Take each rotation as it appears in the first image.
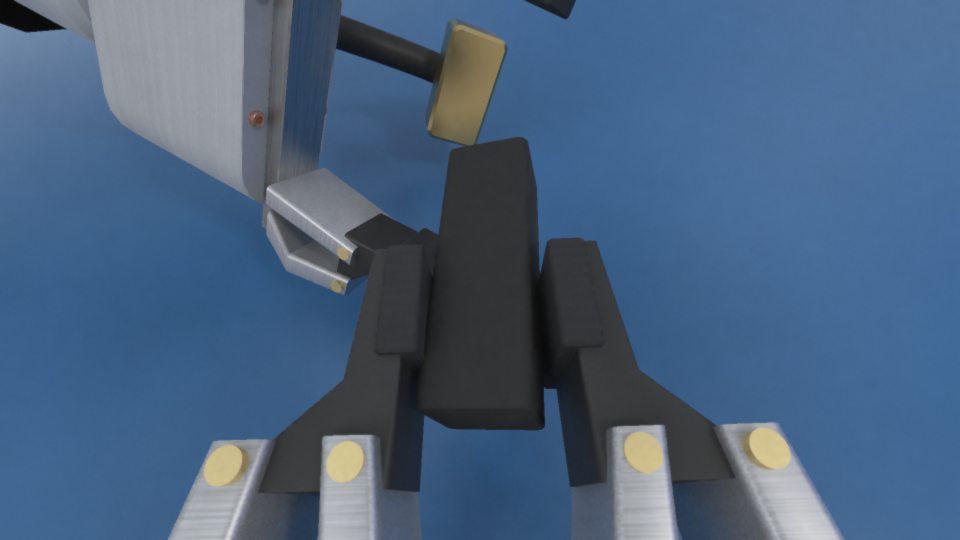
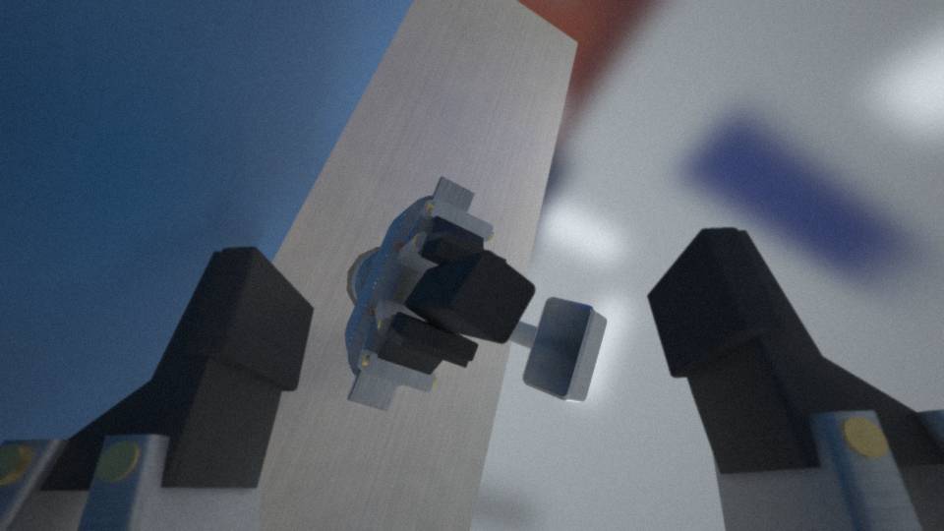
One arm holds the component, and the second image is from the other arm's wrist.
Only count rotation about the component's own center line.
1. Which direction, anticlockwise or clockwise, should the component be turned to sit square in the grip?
Clockwise

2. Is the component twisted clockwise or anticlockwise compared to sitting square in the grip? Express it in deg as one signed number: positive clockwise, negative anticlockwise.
-13
